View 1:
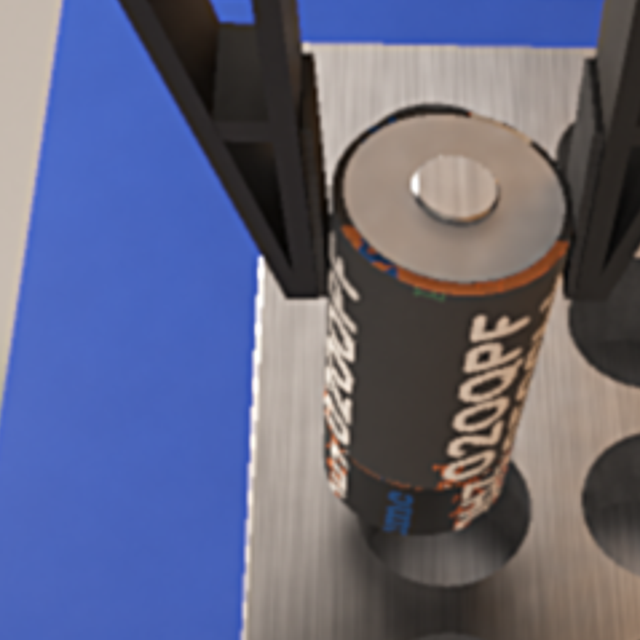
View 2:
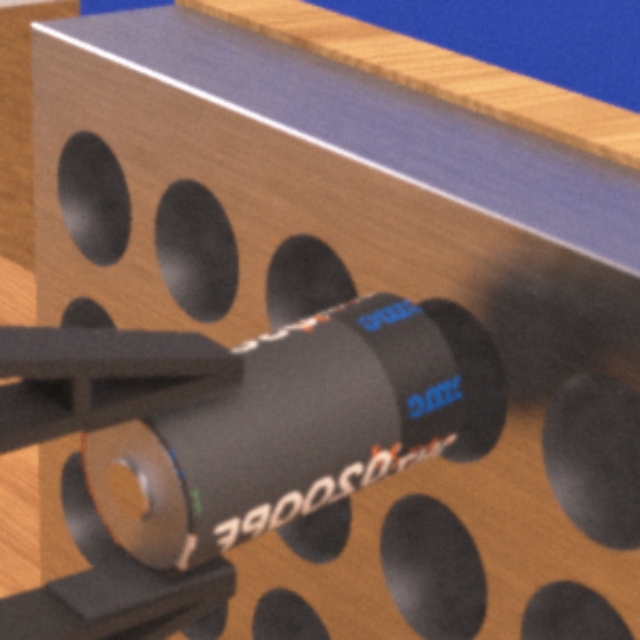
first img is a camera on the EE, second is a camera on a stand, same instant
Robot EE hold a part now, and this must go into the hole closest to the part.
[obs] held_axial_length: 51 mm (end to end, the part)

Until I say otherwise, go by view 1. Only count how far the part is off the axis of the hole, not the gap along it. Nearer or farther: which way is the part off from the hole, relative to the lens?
Farther
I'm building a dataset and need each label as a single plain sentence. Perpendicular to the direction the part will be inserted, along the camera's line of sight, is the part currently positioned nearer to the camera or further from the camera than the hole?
It is positioned further from the camera.
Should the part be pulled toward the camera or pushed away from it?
pulled
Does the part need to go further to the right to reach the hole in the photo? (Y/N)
Y
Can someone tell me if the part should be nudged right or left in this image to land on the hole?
It should be nudged right.
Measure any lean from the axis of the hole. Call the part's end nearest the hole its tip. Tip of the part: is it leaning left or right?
Left.
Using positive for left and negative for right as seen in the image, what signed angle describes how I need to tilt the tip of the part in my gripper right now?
-5°
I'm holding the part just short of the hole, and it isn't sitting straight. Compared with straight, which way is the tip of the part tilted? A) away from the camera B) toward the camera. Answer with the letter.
B
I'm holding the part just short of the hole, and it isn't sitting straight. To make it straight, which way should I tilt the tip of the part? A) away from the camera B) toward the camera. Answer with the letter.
A
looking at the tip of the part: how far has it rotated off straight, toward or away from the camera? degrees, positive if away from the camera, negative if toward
-3°
